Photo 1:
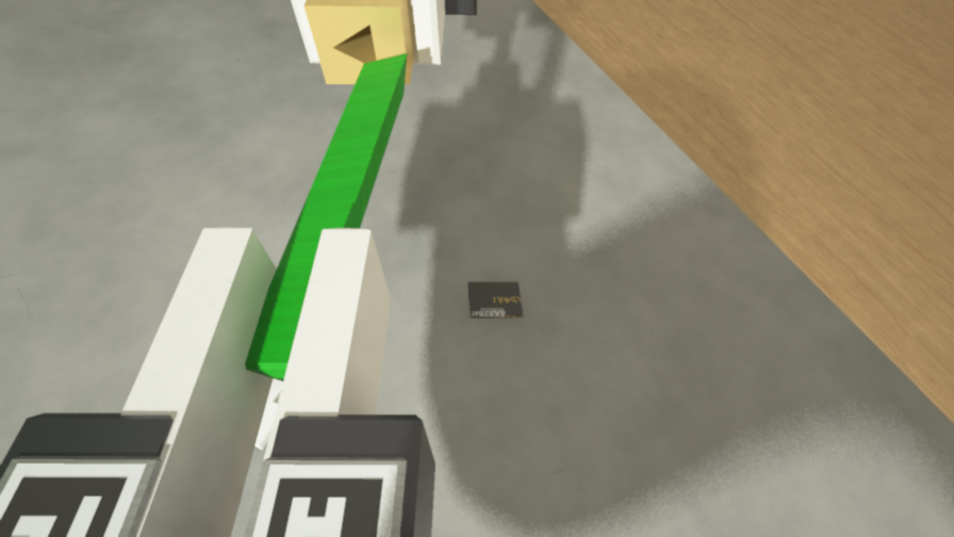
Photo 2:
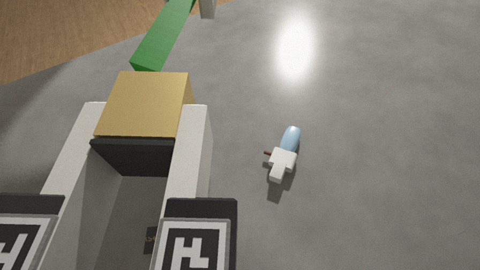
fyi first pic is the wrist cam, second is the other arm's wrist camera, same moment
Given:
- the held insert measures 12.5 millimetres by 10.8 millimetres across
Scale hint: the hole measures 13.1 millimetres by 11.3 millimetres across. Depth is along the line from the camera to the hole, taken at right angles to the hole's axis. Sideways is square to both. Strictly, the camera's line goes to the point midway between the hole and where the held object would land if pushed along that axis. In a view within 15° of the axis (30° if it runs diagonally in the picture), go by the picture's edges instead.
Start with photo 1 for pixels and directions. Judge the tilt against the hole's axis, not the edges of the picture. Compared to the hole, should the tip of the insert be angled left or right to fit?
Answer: Left.
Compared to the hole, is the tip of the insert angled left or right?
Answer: Right.
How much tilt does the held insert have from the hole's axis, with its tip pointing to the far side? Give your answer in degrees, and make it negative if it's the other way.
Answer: -5
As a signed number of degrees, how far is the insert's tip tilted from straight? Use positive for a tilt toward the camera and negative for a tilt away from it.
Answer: +5°
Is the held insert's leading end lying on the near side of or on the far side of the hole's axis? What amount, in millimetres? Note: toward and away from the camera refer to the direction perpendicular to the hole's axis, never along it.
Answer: near side, 3.7 mm
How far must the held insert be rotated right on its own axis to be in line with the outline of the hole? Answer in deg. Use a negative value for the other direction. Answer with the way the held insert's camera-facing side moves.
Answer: -11
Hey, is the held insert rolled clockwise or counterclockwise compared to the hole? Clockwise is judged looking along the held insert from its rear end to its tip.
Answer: clockwise
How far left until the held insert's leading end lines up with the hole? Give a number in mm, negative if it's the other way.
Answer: 9.0
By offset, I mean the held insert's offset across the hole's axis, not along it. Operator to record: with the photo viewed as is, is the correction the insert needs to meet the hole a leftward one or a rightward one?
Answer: Leftward
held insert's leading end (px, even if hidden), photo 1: [392, 69]
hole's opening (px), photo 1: [360, 48]
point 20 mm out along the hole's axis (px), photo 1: [348, 93]
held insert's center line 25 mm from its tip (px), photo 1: [368, 135]
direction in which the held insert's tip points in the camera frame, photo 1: [0.12, -0.83, 0.54]
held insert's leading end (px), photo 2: [143, 74]
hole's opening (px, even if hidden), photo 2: [162, 93]
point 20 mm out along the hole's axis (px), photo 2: [171, 58]
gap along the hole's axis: 9.8 mm
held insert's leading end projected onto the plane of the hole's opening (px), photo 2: [137, 92]
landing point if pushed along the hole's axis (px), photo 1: [396, 47]
